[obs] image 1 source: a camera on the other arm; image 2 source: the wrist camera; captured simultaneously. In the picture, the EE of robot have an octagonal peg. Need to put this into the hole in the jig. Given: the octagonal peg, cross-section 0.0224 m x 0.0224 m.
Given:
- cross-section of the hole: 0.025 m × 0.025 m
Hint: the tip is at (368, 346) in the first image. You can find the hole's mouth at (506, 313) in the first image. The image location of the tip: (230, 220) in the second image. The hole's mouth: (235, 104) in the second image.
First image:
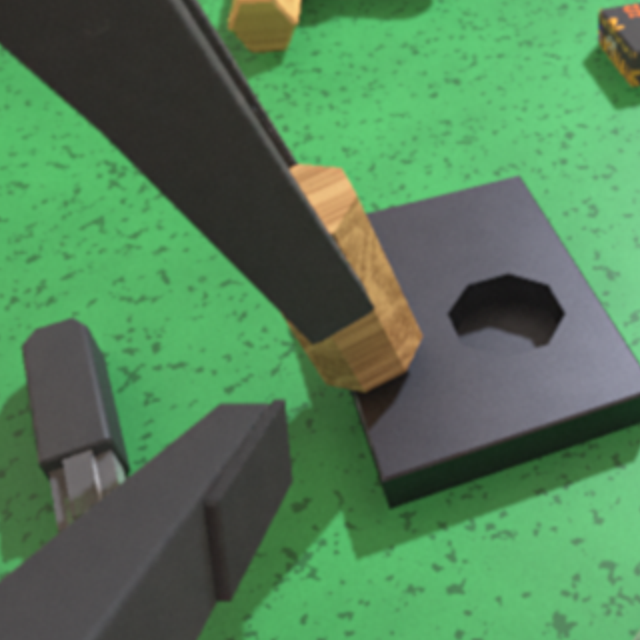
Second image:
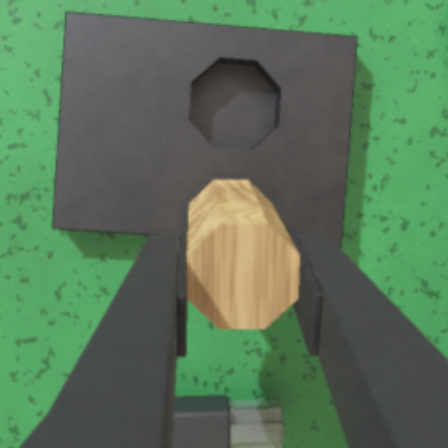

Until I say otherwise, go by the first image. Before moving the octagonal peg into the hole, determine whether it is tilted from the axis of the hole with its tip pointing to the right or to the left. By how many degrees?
right, 11 degrees
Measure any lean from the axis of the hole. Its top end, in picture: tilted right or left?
left
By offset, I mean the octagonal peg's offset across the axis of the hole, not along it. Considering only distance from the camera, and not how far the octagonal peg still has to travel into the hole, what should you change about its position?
Move it farther from the camera
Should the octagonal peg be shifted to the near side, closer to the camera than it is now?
No
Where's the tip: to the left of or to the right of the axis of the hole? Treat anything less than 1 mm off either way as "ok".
left
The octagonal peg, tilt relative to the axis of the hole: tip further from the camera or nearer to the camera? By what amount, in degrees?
further, 2 degrees
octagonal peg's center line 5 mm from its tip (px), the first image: (360, 331)
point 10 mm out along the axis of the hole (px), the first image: (504, 281)
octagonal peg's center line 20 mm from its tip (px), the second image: (235, 243)
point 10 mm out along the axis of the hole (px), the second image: (238, 99)
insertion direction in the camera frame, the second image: [-0.05, -0.03, 1.00]
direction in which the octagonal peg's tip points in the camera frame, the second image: [-0.04, -0.22, 0.98]
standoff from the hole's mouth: 3.2 mm
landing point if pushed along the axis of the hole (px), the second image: (229, 219)
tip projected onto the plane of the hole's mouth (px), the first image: (370, 356)
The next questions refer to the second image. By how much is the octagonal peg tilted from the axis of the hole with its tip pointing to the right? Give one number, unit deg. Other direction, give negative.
1
